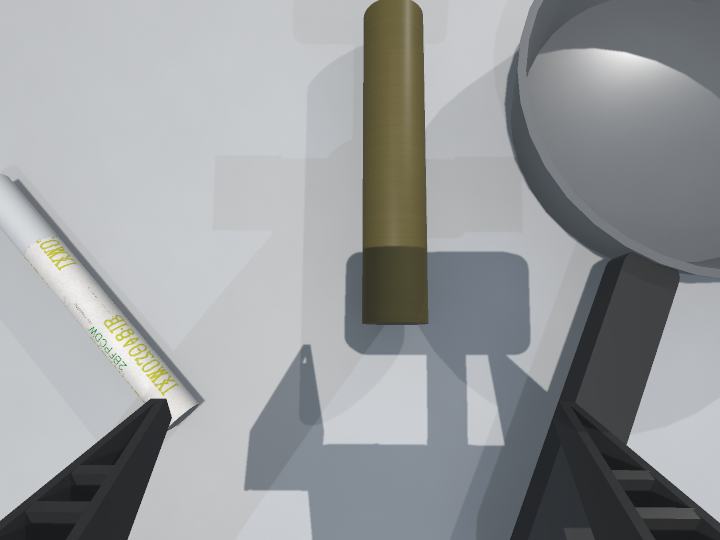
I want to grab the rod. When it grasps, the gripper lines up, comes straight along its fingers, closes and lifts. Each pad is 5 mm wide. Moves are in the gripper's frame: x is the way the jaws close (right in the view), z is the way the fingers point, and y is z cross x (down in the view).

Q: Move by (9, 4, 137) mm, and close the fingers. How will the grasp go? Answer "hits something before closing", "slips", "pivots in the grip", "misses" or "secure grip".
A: secure grip
